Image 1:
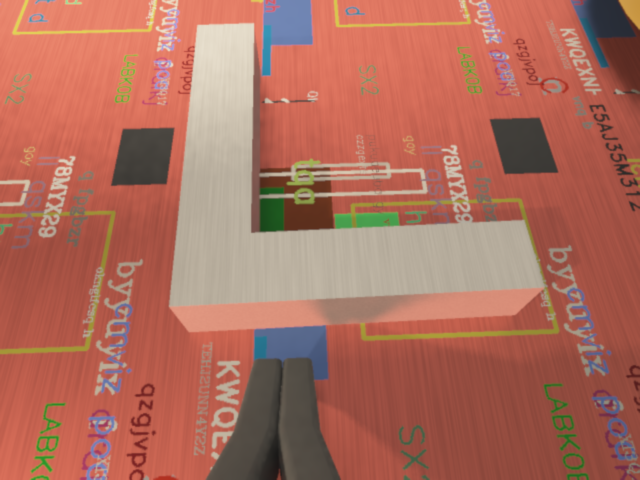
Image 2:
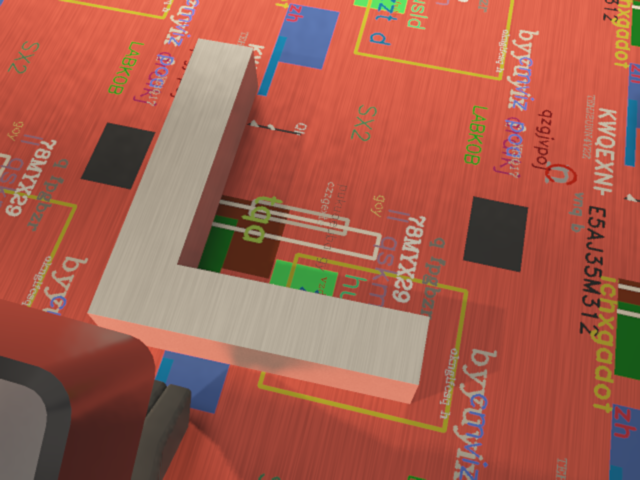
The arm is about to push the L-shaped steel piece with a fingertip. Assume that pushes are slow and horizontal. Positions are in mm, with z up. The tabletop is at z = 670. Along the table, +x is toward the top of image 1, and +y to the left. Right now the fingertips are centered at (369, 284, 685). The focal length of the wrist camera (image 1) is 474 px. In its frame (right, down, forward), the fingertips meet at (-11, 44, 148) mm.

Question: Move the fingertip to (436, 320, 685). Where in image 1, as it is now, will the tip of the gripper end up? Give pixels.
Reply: (195, 200)

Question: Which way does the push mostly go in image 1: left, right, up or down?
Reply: up

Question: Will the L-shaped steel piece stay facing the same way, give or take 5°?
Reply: No

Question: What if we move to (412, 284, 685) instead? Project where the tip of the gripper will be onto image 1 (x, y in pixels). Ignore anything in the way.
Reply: (288, 259)
